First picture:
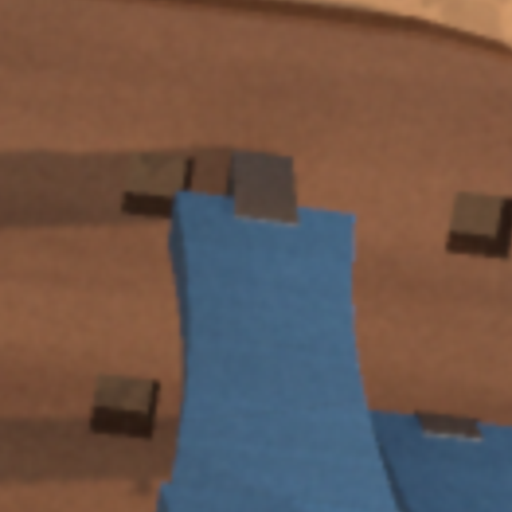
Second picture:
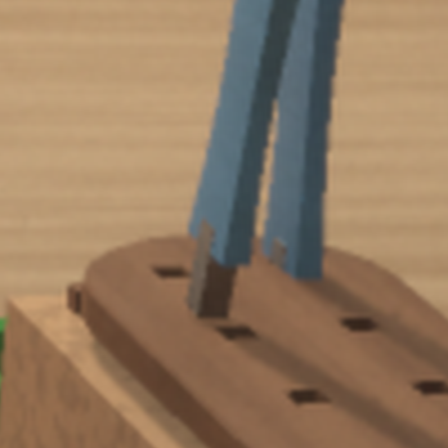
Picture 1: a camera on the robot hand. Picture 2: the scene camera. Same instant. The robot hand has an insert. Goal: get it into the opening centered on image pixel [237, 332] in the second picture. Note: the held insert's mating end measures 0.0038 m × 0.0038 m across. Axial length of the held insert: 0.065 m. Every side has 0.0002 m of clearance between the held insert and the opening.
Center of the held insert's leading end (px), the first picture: (257, 179)
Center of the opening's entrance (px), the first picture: (157, 185)
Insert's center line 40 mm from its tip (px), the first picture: (276, 490)
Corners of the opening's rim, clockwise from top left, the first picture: (129, 150), (194, 158), (185, 220), (120, 212)
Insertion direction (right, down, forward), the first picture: [0.00, -0.28, 0.96]
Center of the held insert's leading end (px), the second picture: (206, 311)
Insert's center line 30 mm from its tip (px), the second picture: (253, 65)
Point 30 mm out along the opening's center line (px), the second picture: (256, 79)
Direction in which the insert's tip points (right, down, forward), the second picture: [-0.19, 0.91, 0.36]
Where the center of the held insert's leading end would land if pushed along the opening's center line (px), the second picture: (206, 314)
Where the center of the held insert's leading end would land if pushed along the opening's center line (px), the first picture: (257, 177)

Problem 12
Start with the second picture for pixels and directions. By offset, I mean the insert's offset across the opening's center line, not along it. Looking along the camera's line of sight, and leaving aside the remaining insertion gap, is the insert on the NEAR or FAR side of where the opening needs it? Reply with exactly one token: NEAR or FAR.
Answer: FAR

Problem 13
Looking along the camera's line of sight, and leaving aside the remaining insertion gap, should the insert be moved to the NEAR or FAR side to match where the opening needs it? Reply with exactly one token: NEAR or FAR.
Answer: NEAR
